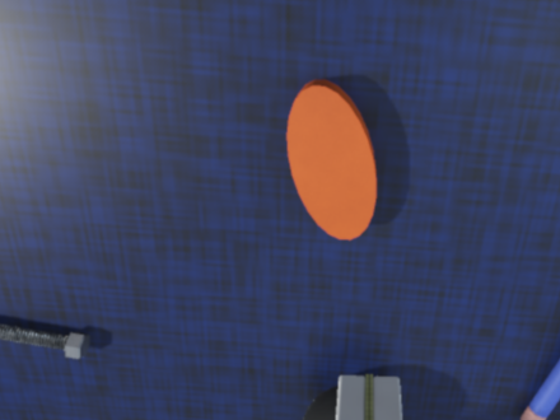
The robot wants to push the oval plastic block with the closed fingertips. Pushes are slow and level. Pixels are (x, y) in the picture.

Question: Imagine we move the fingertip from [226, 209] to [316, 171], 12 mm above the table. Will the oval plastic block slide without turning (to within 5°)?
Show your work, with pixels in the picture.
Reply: In the picture, it goes mostly right.
The center of mass is at [333, 162].
The push's line passes through the center of mass.
Pushing right, through the center of mass, slides it with almost no turn.
Answer: Yes.
